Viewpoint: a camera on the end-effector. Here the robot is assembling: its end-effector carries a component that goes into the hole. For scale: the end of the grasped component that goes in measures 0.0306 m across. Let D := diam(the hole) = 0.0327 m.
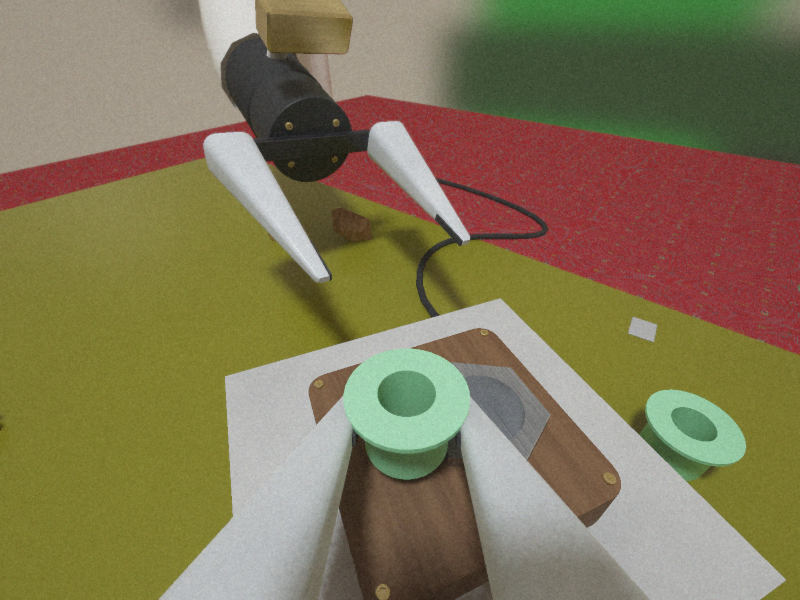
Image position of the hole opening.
(483, 406)
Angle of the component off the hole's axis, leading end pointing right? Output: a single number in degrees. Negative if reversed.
0
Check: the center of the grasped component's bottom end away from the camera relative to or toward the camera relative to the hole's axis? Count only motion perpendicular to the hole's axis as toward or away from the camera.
toward
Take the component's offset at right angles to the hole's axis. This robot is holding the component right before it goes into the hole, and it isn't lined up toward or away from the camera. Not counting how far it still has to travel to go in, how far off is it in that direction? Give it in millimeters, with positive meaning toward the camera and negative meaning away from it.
+20.5 mm
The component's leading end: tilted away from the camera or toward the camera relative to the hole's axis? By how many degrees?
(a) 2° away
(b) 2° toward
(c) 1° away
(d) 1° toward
b
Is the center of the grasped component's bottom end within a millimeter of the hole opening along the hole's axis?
yes
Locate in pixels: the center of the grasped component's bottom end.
(406, 439)
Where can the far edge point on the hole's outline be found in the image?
(484, 375)
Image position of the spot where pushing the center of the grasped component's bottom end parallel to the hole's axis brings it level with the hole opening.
(406, 440)
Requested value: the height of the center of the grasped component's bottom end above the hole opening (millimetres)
0.7 mm
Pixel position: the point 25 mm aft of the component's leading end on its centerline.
(406, 395)
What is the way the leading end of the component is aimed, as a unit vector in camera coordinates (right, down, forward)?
[0.01, 0.80, 0.60]
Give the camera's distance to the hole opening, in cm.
15.9 cm
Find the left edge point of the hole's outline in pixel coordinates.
(442, 400)
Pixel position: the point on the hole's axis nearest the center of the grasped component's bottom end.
(483, 405)
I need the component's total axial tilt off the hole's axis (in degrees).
2°
